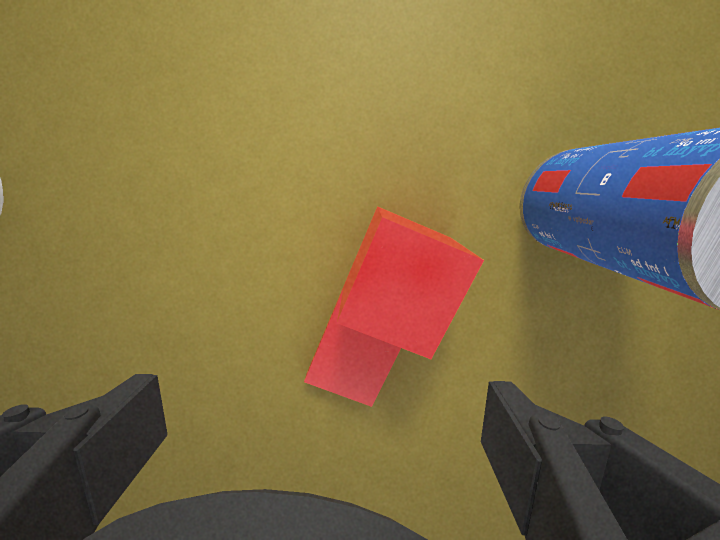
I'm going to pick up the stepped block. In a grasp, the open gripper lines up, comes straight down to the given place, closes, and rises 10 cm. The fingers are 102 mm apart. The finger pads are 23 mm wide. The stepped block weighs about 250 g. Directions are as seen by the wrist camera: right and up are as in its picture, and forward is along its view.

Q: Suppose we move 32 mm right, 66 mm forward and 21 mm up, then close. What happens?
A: The fingers miss it, and close on air.

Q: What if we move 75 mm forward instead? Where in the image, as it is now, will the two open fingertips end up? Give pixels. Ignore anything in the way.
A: [245, 348] and [431, 352]

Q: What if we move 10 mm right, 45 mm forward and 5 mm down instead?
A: [243, 376] and [468, 380]
